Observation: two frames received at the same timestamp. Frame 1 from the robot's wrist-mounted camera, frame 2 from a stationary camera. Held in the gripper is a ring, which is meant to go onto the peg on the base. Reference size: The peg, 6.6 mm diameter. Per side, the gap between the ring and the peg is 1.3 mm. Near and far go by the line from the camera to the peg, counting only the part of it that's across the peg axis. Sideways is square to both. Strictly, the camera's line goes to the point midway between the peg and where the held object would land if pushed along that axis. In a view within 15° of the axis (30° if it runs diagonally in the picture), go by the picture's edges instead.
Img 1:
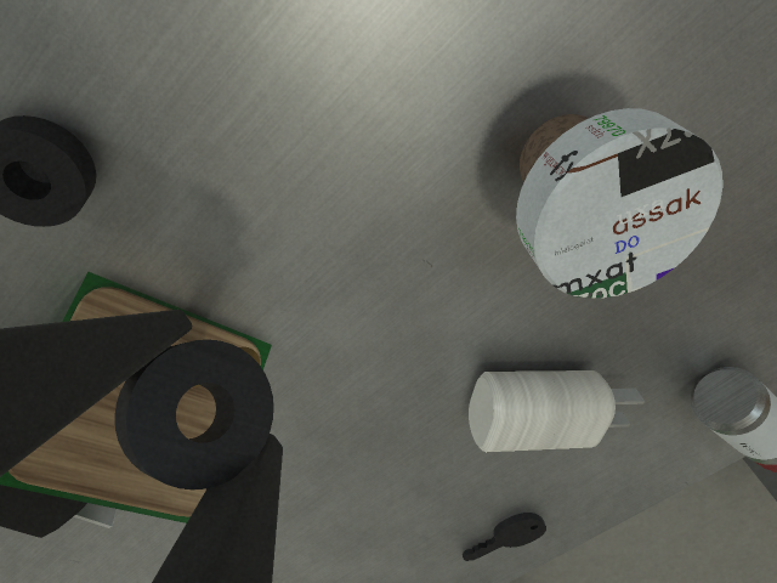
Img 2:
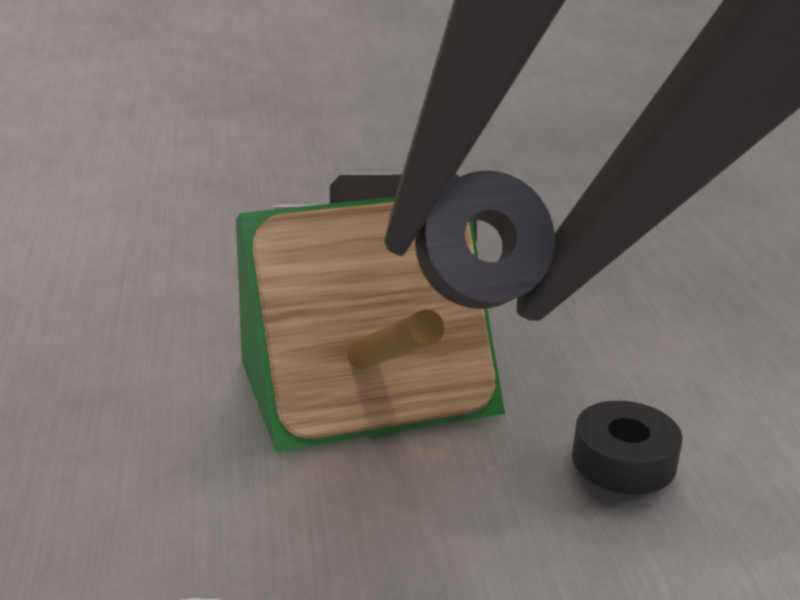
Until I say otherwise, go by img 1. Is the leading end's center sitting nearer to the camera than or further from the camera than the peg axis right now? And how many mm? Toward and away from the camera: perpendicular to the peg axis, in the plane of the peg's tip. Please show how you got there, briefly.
Img 1: leading end at [189, 411], peg at [244, 363]
Img 2: leading end at [477, 245], peg at [427, 327]
Let g be the gap along the axis, d the offset away from img 1's camera, and s the offset downward in img 1
s ≈ 7.2 mm
In img 1 it looks -10.4 mm out along the axis: 0.33 g + 0.94 d - 0.09 s = -10.4
In img 2 it looks 13.9 mm out along the axis: 0.32 g - 0.92 d - 0.21 s = 13.9
Solving: g = 9.1 mm, d = -13.6 mm
=> 13.6 mm nearer
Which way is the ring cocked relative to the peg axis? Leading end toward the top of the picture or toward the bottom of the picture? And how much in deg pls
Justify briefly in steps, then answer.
Leading end at [189, 411]
10 mm back along its center line: [209, 412]
If it were straight, that would be at [205, 410]
The difference has a component of 2.7 px toward the bottom of the picture
At about 6.54 px/mm, that's 2.7 / 6.54 = 0.4 mm
Its tail end leans asin(0.4 / 10) = 2° that way, so its leading end points toward the top of the picture
=> 2 degrees up
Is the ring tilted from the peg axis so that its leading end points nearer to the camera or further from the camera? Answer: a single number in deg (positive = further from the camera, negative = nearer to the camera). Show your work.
If it were straight, the ring would be seen about 14° from end-on
It's seen about 17° from end-on
Its tail end leans 17 - 14 = 3° further from the camera, so its leading end points nearer to the camera
=> -3
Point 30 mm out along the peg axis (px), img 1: [310, 348]
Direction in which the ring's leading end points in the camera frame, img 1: [-0.61, 0.15, 0.78]
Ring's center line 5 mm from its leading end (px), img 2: [485, 240]
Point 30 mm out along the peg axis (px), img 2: [482, 304]
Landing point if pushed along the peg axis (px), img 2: [461, 254]
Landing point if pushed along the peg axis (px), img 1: [176, 411]
